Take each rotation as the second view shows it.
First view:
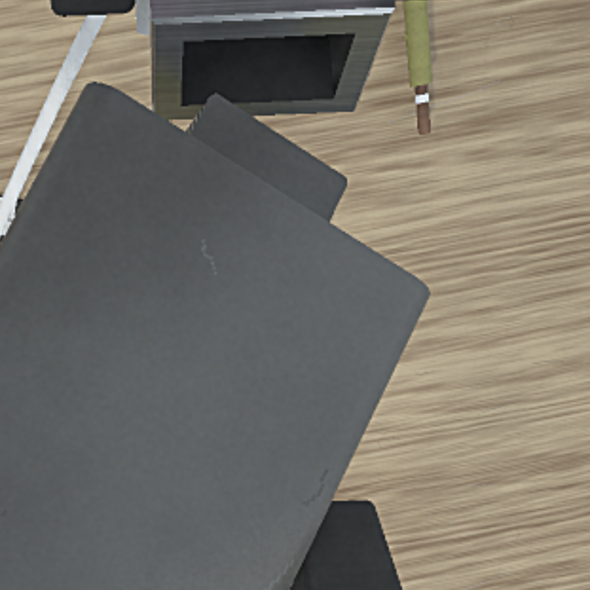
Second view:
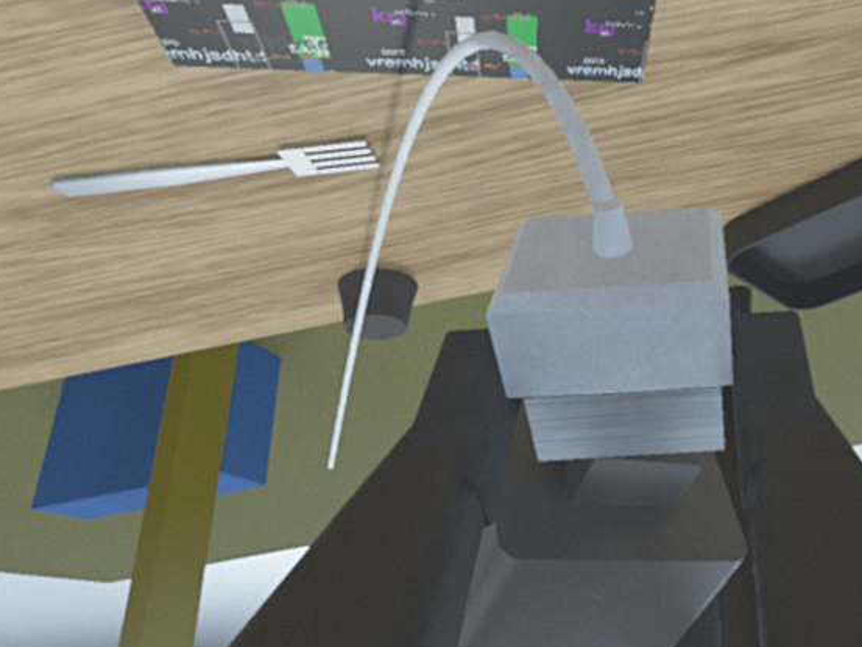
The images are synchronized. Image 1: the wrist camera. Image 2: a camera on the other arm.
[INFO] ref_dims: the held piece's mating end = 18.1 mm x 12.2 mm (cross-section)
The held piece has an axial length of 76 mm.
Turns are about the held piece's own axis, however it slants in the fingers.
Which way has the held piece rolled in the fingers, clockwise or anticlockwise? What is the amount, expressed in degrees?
Anticlockwise, 16°
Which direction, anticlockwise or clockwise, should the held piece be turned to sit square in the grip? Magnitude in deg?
Clockwise, 16°
